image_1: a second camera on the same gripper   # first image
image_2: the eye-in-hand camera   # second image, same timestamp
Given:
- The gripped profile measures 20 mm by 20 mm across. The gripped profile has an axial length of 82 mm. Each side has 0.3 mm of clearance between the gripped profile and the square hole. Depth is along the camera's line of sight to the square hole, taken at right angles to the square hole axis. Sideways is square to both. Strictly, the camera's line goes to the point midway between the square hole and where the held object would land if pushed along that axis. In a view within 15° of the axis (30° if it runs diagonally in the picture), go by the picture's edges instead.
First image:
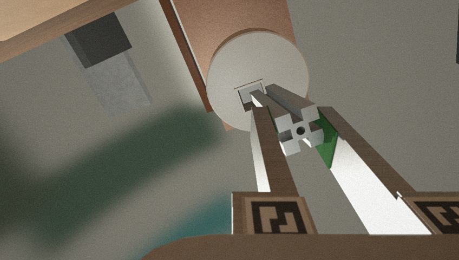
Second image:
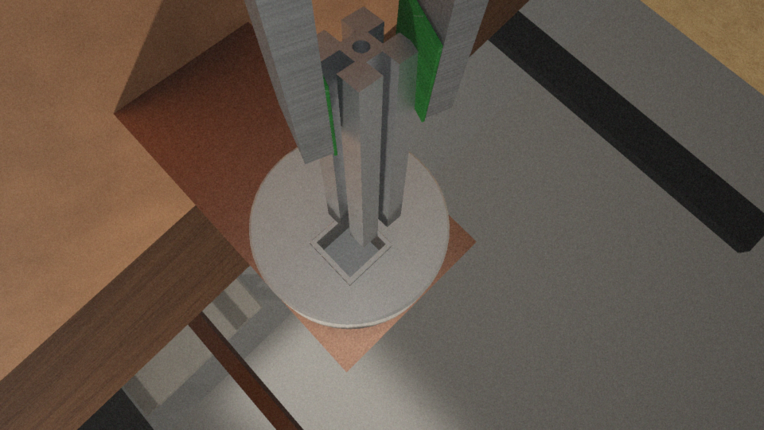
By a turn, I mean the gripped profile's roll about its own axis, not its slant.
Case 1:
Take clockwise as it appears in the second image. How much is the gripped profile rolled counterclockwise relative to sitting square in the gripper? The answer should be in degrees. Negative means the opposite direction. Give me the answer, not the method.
+20
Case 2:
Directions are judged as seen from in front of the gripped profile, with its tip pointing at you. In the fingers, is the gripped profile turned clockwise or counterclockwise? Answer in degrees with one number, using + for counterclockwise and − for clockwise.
-20
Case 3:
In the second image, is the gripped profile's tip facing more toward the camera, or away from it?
Away
